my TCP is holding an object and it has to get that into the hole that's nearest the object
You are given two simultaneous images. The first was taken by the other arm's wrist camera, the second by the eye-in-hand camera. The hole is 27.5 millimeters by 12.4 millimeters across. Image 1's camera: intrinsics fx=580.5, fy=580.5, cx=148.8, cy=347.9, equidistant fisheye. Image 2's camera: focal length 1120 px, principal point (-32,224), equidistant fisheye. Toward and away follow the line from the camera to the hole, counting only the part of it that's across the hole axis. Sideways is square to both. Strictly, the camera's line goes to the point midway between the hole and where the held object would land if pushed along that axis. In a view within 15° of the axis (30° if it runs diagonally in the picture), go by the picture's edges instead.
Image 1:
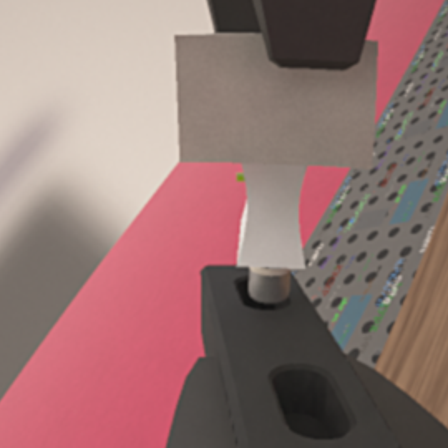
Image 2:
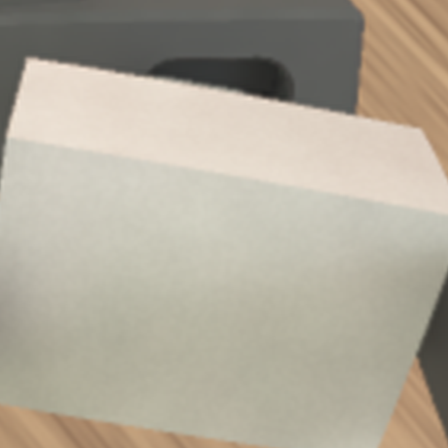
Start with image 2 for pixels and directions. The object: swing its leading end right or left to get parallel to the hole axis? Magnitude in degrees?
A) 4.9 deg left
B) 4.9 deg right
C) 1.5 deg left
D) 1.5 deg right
A
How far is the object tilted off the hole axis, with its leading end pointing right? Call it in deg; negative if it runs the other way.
4.9
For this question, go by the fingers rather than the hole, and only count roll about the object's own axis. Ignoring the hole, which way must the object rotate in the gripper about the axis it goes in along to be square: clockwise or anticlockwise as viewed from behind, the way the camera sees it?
anticlockwise
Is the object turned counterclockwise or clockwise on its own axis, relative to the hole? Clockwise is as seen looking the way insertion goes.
clockwise
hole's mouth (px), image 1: (261,291)
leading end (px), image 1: (268,283)
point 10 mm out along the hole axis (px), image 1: (261,258)
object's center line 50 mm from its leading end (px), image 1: (273,101)
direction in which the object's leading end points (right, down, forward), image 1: [0.05, 0.86, 0.52]
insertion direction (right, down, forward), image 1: [0.04, 0.90, 0.43]
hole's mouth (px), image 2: (217,93)
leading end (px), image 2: (191,108)
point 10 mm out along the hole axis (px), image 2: (225,115)
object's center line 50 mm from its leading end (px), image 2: (203,247)
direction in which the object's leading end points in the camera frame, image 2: [0.14, -0.48, 0.86]
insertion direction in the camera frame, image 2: [0.05, -0.49, 0.87]
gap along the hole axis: 4.3 mm
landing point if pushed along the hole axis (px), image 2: (188,99)
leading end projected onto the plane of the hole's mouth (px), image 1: (268,297)
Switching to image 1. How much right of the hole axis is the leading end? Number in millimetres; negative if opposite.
2.1
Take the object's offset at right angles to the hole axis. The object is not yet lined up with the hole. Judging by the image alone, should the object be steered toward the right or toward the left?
Toward the left
